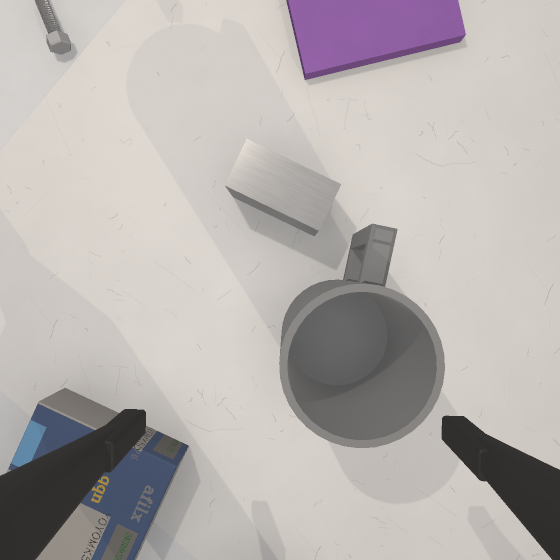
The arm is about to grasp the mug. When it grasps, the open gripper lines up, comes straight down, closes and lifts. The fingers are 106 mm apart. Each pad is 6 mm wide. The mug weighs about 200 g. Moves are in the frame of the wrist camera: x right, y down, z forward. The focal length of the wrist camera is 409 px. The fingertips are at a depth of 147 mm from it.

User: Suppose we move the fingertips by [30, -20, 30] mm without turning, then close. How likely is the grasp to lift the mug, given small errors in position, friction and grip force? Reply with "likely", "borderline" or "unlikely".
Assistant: borderline

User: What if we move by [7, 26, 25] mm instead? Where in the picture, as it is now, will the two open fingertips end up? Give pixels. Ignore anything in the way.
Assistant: [181, 462] and [432, 468]
